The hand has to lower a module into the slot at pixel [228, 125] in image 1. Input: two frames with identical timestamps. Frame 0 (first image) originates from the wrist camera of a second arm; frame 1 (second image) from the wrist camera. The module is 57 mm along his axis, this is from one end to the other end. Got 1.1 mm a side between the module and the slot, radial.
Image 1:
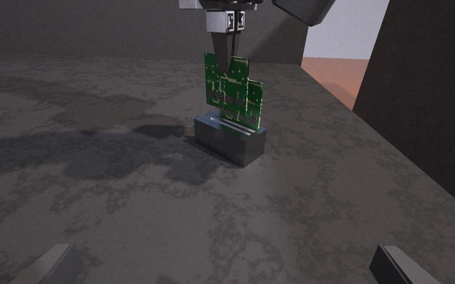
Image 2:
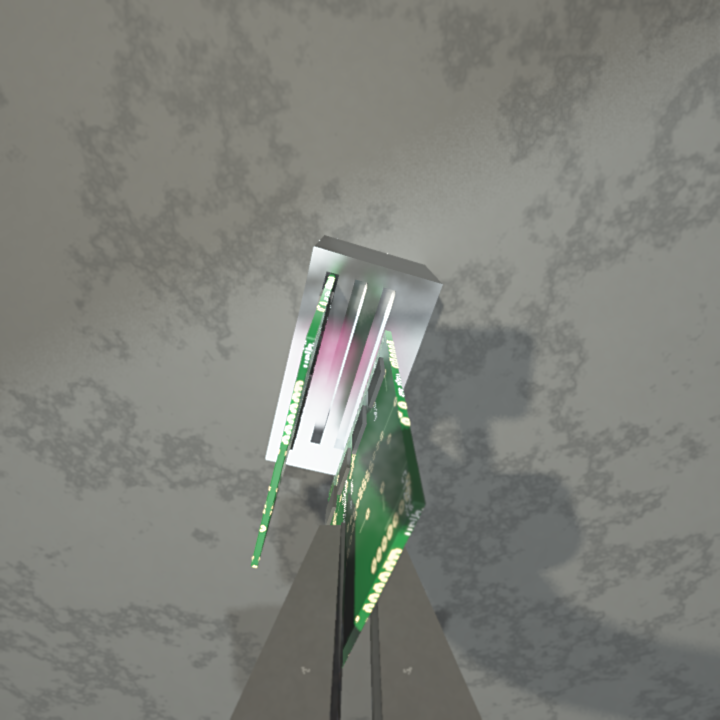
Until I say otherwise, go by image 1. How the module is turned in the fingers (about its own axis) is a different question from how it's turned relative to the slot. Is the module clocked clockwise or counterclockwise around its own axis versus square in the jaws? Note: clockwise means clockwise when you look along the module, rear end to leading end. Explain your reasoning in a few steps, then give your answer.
Across its leading end, its midline runs from (207, 103) to (245, 116)
Square in the fingers, that would run from (203, 105) to (249, 114)
So it's rolled about 16° clockwise
So: clockwise
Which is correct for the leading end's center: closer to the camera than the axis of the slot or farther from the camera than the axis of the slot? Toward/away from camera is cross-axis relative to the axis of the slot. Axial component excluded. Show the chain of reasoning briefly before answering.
Image 1: leading end at (225, 109), slot at (228, 125)
Image 2: leading end at (356, 420), slot at (361, 376)
Let g be the gap along the axis, d the offset away from image 1's camera, and s the offset to the right in image 1
s ≈ -4.2 mm
In image 1 it looks 17.3 mm out along the axis: 0.9 g + 0.44 d = 17.3
In image 2 it looks -1.5 mm across the axis (right is positive): -0.91 d - 0.41 s = -1.5
Solving: g = 17.5 mm, d = 3.5 mm
So: farther
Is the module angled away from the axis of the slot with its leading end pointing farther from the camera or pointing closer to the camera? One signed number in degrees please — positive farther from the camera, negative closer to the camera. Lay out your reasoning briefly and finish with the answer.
If it were straight, the module would be seen about 68° from end-on
It's seen about 68° from end-on
Its rear end leans 68 - 68 = 0°
So: 0
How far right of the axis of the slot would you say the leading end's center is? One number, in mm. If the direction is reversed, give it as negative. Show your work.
Leading end at (225, 109), slot at (228, 125)
Gap along the axis ≈ 17.6 mm
Pushed straight in, it lands at (224, 124)
Its miss has a component of 3.7 px left
Scale that way ≈ 0.88 px/mm
Offset = 3.7 / 0.88 = 4.2 mm
So: -4.2
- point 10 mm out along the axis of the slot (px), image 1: (228, 117)
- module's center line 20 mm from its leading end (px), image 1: (225, 92)
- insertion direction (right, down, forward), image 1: [-0.04, 0.86, 0.52]
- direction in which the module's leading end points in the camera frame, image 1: [0.00, 0.86, 0.50]
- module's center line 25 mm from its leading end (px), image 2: (355, 483)
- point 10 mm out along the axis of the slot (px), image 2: (361, 391)
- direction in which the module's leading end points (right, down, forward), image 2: [0.00, -0.44, 0.90]
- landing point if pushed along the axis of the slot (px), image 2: (357, 391)
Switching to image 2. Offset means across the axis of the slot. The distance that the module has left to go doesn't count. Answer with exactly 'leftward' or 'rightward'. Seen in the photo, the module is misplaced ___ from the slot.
leftward
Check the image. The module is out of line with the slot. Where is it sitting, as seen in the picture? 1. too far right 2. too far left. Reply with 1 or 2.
2
